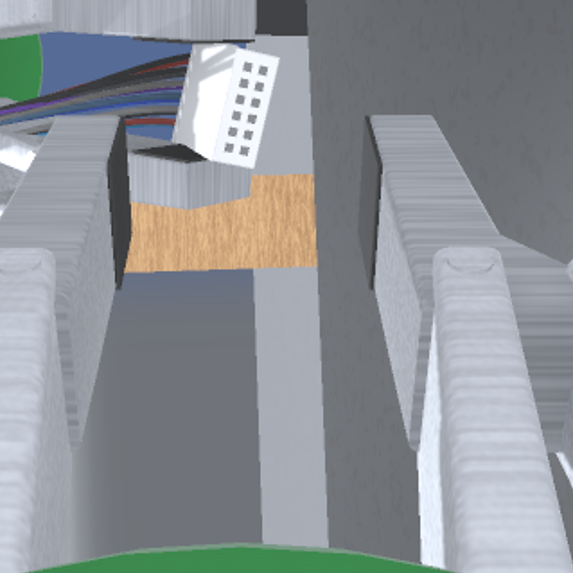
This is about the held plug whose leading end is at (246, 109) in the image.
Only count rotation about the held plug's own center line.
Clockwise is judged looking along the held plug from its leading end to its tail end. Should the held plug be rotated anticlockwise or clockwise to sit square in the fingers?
anticlockwise
